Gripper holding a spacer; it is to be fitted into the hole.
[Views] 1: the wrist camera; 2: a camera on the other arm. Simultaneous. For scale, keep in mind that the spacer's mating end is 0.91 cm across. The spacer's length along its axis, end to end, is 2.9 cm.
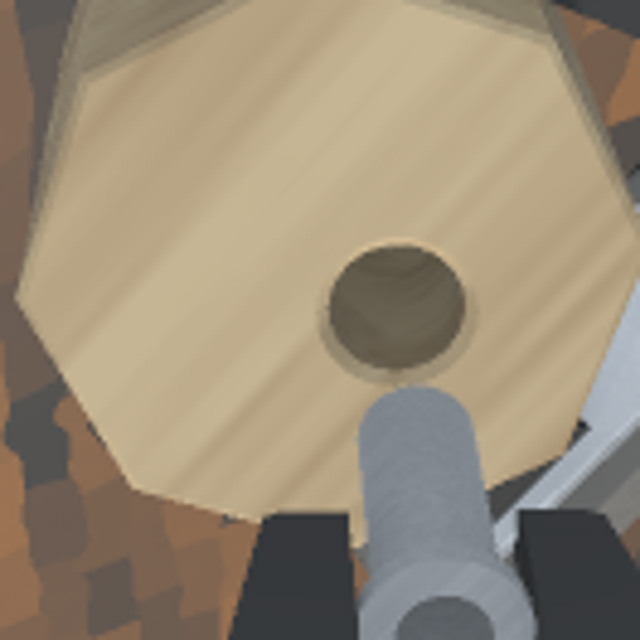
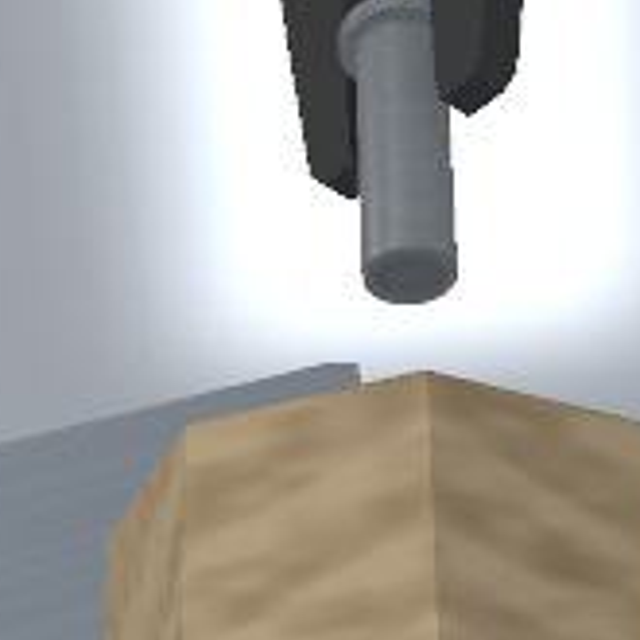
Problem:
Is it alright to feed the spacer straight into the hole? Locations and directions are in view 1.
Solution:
Yes. It's lined up and straight, so slide it straight in.
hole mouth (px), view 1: (397, 313)
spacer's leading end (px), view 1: (415, 438)
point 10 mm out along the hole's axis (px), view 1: (404, 363)
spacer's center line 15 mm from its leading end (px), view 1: (429, 534)
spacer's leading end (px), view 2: (410, 276)
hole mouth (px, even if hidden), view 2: (418, 495)
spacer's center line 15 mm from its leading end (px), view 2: (404, 148)
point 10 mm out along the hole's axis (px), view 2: (414, 399)
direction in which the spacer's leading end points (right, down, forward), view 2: [0.00, 0.91, -0.42]
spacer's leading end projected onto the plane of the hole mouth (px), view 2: (418, 495)
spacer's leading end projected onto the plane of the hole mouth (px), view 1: (397, 313)
